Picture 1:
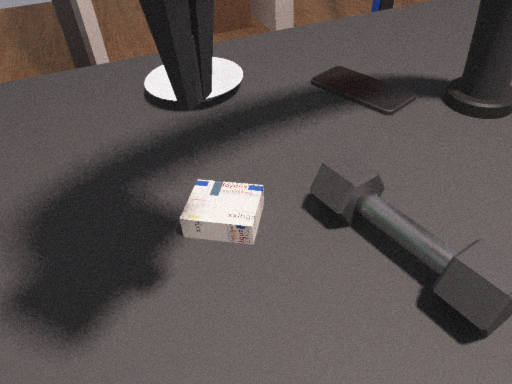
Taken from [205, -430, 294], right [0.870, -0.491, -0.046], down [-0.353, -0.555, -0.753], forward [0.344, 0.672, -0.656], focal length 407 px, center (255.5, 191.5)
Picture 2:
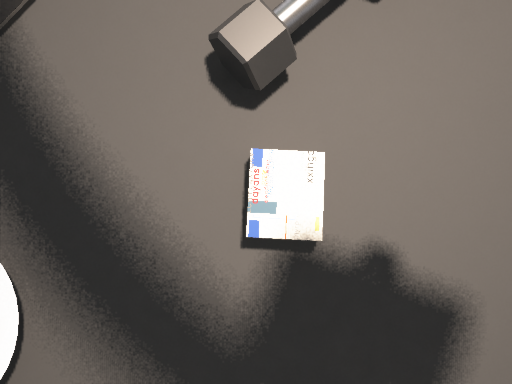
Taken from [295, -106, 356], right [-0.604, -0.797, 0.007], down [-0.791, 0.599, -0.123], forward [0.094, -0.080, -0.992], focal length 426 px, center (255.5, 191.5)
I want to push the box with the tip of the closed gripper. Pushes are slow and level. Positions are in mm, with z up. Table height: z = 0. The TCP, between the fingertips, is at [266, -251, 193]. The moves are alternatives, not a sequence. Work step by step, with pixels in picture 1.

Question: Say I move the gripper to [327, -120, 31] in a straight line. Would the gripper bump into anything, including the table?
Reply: Path of the gripper's tip: [196, 102] to [223, 174]
Height above the table: 193 mm to 31 mm
Nothing is in the way.
Answer: No

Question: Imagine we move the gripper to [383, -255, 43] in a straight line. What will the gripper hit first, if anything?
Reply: Path of the gripper's tip: [196, 102] to [352, 226]
Height above the table: 193 mm to 43 mm
Nothing is in the way.
Answer: Nothing

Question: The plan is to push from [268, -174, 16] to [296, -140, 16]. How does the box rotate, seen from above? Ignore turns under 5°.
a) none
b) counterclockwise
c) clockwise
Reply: Center of mass: [224, 210]
Path: [192, 240] to [206, 207]
Looking along the push, its line passes 18 mm left of the center of mass.
Pushing on the left turns it clockwise.
Answer: c

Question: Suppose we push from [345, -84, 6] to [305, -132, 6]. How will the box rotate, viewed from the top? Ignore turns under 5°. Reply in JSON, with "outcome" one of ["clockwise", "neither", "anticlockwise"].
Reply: Center of mass: [224, 210]
Path: [226, 170] to [212, 206]
Looking along the push, its line passes 16 mm right of the center of mass.
Pushing on the right turns it counterclockwise.
Answer: {"outcome": "anticlockwise"}

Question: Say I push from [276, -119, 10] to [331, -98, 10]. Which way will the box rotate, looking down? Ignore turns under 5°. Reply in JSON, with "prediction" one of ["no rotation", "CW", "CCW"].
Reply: Center of mass: [224, 210]
Path: [180, 207] to [219, 178]
Looking along the push, its line passes 42 mm left of the center of mass.
Pushing on the left turns it clockwise.
Answer: {"prediction": "CW"}

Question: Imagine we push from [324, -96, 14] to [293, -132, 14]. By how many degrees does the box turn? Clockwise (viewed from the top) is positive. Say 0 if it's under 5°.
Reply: Center of mass: [224, 210]
Path: [212, 176] to [200, 205]
Looking along the push, its line passes 25 mm right of the center of mass.
Pushing on the right turns it counterclockwise.
Answer: -35
